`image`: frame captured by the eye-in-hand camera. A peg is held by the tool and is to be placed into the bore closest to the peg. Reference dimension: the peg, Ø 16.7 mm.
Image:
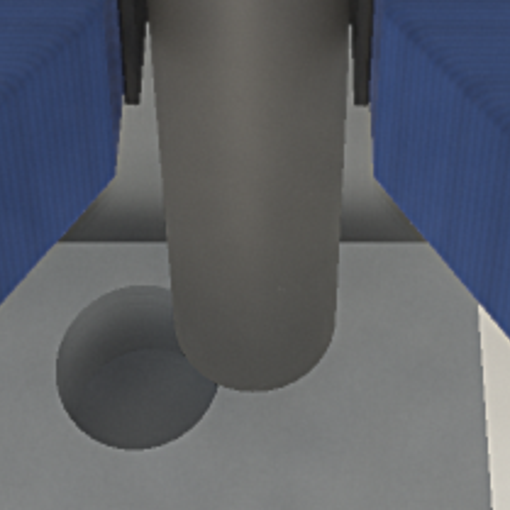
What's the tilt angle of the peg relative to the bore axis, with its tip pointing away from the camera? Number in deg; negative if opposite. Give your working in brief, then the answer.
If it were straight, the peg would be seen about 21° from end-on
It's seen about 28° from end-on
Its rear end leans 28 - 21 = 7° further from the camera, so its tip points nearer to the camera
=> -7
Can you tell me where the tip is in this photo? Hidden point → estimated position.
(255, 319)
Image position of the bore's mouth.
(138, 365)
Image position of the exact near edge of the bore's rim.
(145, 449)
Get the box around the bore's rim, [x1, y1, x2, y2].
[55, 285, 221, 449]
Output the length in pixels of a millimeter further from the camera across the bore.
9.1
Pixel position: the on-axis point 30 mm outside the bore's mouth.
(120, 255)
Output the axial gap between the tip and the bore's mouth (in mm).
13.1
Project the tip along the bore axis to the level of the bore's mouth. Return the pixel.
(255, 363)
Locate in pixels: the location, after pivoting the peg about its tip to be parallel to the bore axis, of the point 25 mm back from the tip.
(253, 218)
